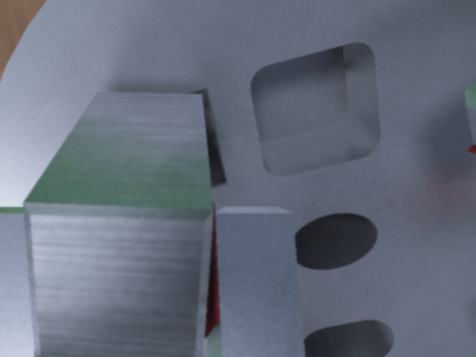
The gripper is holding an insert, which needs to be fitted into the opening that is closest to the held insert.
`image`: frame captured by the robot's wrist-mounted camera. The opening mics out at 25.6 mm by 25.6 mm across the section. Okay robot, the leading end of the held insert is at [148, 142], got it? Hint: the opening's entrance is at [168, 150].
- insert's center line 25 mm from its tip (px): [141, 175]
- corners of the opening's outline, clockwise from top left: [107, 116], [207, 90], [226, 183], [134, 205]
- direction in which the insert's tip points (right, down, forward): [0.09, -0.44, 0.89]
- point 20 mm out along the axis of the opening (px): [171, 180]
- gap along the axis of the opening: 0.0051 m
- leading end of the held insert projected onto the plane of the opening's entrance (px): [148, 135]
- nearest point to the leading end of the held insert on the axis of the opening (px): [169, 157]
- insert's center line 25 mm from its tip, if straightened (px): [148, 181]

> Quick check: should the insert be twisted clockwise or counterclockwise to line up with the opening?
counterclockwise

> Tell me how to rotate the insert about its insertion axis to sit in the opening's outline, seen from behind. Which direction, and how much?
Counterclockwise, 15.6 degrees

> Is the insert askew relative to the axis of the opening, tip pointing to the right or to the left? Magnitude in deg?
right, 3.2°

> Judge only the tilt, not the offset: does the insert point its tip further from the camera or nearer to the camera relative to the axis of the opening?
further

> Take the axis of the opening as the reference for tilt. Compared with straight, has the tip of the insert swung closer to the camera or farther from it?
farther

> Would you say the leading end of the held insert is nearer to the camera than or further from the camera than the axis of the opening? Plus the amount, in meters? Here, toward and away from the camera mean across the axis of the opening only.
nearer, 0.0043 m

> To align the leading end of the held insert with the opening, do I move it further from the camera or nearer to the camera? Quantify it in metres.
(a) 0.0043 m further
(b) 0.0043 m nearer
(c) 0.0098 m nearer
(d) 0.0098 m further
a
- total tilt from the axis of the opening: 4.6°
